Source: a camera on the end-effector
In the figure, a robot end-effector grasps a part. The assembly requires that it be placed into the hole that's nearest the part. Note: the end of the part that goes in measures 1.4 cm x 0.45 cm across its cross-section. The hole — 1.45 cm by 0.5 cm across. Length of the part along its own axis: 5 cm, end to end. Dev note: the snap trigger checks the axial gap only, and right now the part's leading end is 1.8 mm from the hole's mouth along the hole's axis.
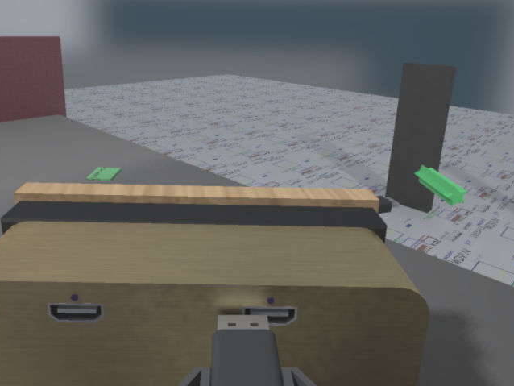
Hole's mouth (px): (269, 315)
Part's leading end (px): (242, 321)
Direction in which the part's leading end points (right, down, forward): [0.00, -0.26, 0.97]
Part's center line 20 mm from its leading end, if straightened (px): (246, 377)
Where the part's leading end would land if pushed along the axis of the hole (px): (242, 317)
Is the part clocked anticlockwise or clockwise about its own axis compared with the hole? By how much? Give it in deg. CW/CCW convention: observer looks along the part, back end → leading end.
Anticlockwise, 1°
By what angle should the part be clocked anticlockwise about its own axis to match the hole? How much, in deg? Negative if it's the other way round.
-1
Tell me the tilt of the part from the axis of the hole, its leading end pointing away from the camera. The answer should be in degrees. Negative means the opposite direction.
+1
